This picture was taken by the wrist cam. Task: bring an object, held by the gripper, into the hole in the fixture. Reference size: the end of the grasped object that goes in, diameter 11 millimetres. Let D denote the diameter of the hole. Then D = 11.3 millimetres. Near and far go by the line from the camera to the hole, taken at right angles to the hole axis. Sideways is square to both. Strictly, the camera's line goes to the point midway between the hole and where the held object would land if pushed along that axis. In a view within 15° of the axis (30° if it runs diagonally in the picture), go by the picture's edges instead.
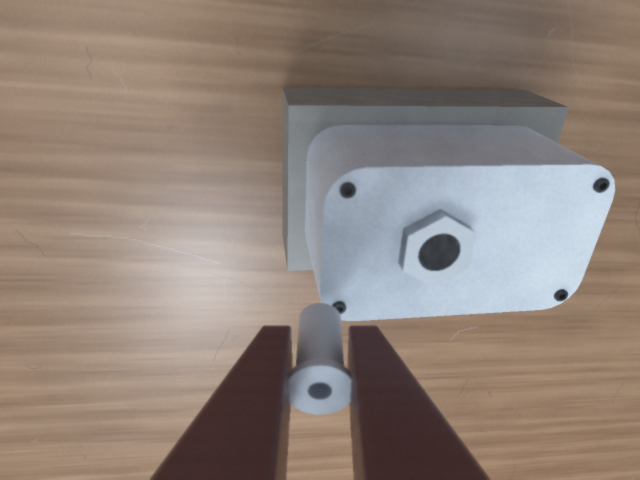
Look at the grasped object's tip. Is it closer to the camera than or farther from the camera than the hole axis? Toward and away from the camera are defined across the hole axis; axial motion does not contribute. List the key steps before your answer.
Tip at (319, 319), hole at (439, 252)
Gap along the axis ≈ 3.5 mm
Pushed straight in, it lands at (318, 311)
Its miss has a component of 6.9 px farther from the camera
Scale that way ≈ 3.04 px/mm
Offset = 6.9 / 3.04 = 2.3 mm
So: Farther
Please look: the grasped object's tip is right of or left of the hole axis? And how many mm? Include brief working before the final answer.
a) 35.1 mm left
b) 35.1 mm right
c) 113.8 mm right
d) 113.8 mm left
Tip at (319, 319), hole at (439, 252)
Gap along the axis ≈ 3.5 mm
Pushed straight in, it lands at (318, 311)
Its miss has a component of 134.7 px left
Scale that way ≈ 3.84 px/mm
Offset = 134.7 / 3.84 = 35.1 mm
So: a
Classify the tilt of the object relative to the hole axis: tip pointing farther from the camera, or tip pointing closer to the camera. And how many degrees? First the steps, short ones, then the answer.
Tip at (319, 319)
20 mm back along its center line: (319, 378)
If it were straight, that would be at (332, 377)
The difference has a component of 3.6 px closer to the camera
At about 3.29 px/mm, that's 3.6 / 3.29 = 1.1 mm
Its back end leans asin(1.1 / 20) = 3° that way, so its tip points farther from the camera
So: Farther, 3°
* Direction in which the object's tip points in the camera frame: [0.00, -0.49, 0.87]
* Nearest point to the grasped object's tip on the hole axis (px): (444, 260)
